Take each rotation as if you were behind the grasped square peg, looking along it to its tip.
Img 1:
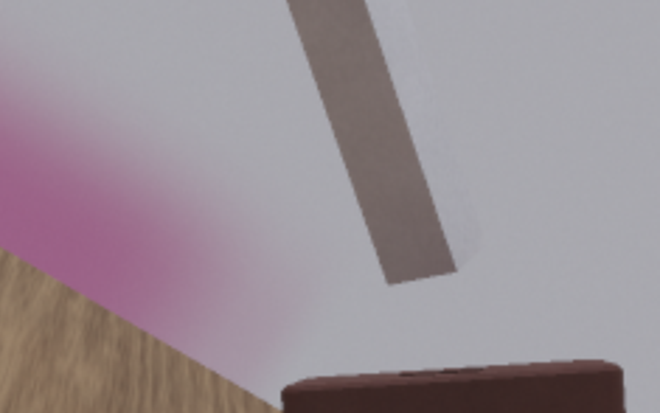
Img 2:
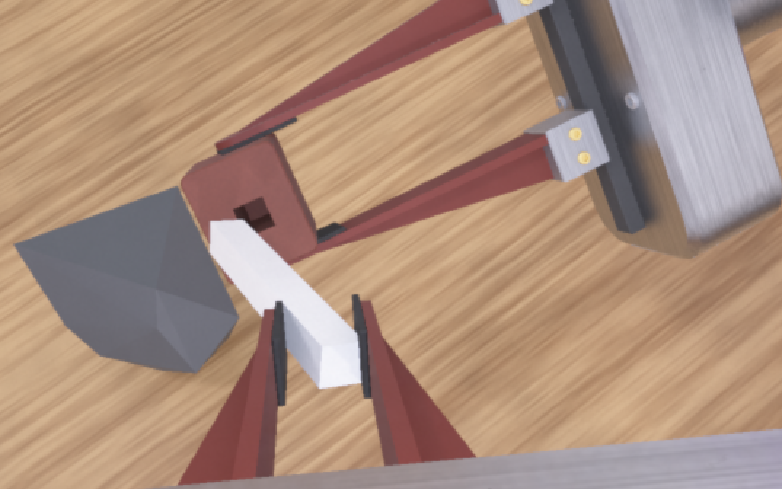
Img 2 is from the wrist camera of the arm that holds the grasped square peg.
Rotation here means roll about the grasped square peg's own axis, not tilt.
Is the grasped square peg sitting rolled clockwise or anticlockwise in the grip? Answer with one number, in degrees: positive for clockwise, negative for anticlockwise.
9
